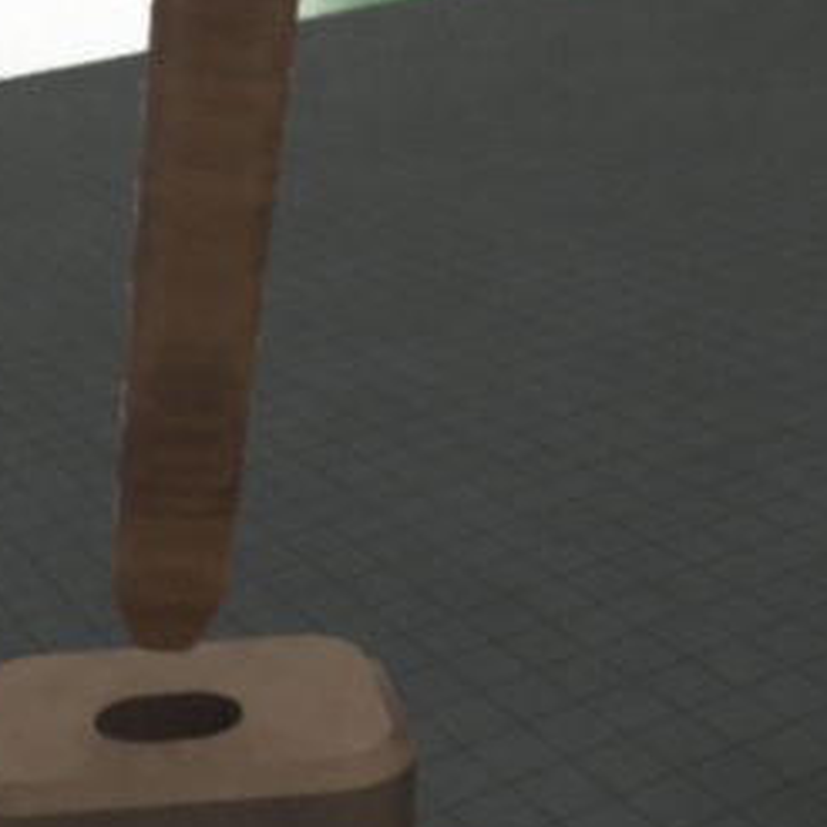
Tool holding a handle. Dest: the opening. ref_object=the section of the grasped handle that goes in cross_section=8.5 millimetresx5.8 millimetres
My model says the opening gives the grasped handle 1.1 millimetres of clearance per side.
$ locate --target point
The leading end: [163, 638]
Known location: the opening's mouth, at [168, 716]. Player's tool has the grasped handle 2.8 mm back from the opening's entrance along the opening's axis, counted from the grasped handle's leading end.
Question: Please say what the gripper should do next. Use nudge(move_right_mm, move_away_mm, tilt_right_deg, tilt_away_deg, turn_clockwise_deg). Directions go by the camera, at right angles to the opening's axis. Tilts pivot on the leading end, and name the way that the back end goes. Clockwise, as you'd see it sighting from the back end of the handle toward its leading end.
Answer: nudge(-0.1, -7.6, -8, 12, 1)
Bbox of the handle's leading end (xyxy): [129, 624, 197, 652]
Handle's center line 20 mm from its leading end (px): [187, 387]
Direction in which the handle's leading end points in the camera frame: [-0.08, 0.80, 0.59]
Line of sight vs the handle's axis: 56 degrees
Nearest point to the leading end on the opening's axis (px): [165, 679]
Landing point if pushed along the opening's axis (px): [166, 673]
